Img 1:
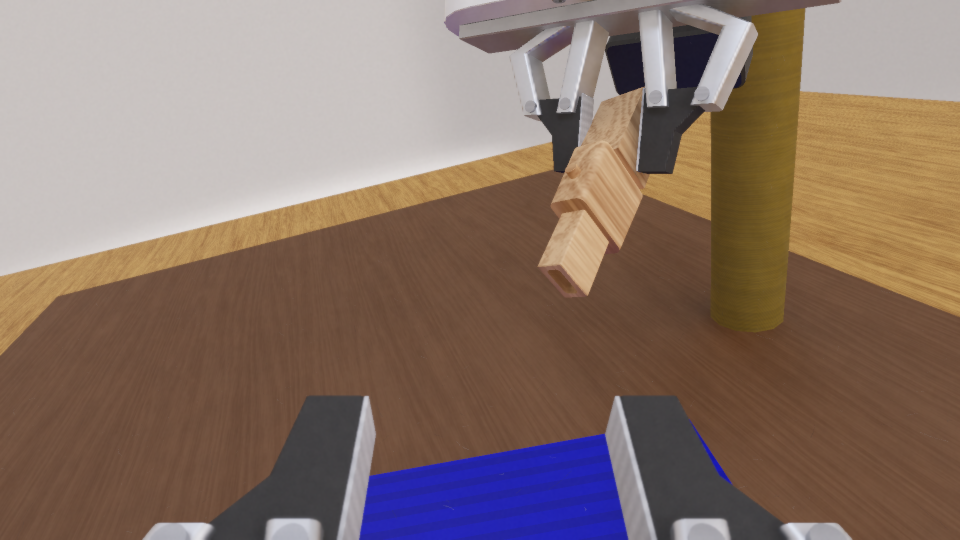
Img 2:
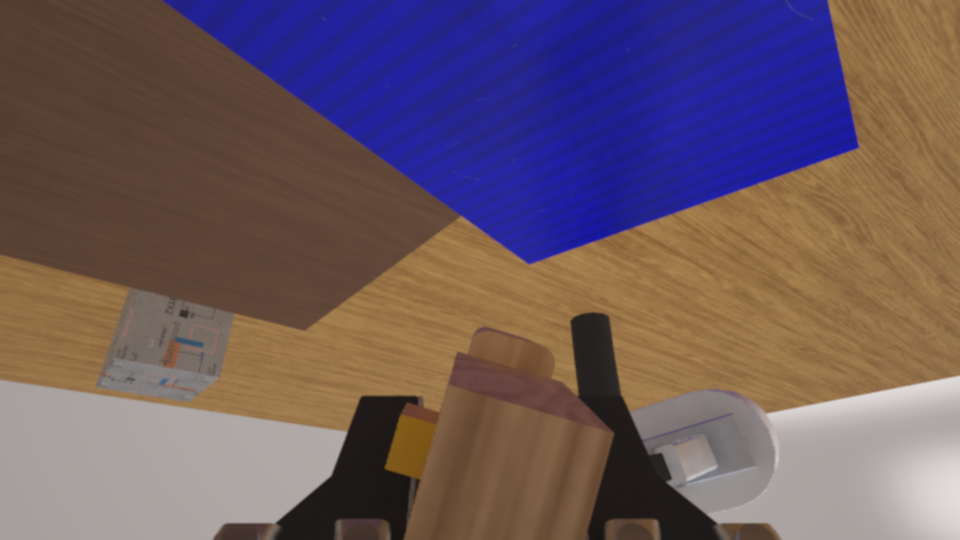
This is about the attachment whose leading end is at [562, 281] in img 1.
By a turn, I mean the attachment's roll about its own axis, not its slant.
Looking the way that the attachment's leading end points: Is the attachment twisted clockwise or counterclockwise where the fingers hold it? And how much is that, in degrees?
Clockwise, 16°
